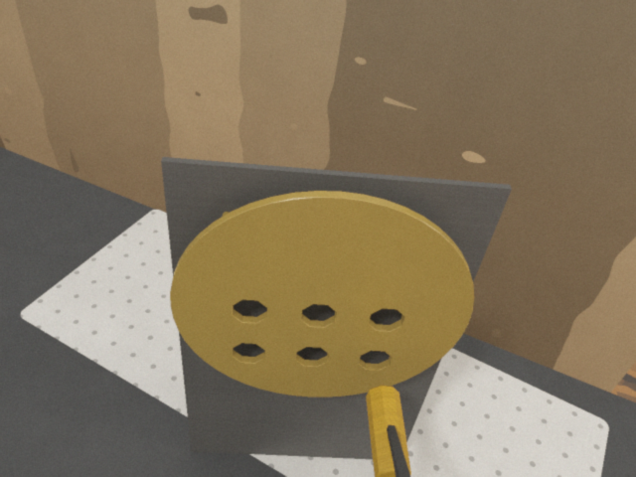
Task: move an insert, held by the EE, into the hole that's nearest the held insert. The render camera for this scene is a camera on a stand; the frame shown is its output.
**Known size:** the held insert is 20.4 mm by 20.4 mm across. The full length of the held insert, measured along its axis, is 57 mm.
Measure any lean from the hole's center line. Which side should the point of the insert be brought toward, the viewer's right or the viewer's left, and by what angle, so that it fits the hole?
The viewer's right, 2°

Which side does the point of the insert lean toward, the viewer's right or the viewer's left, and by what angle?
The viewer's left, 2°

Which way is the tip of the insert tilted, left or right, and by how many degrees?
Left, 2 degrees

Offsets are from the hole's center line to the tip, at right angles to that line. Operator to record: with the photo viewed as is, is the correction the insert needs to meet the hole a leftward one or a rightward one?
Leftward

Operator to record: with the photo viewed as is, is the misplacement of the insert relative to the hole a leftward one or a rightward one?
Rightward

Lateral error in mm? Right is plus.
3 mm

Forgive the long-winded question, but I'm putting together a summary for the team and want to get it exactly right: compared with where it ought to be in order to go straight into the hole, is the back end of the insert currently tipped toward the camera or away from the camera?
Away

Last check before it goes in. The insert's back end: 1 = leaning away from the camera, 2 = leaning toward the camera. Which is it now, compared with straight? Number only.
1

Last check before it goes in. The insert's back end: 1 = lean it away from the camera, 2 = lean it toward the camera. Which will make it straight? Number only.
2

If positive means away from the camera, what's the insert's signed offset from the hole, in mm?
+6 mm

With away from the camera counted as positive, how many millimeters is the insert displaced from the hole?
6 mm
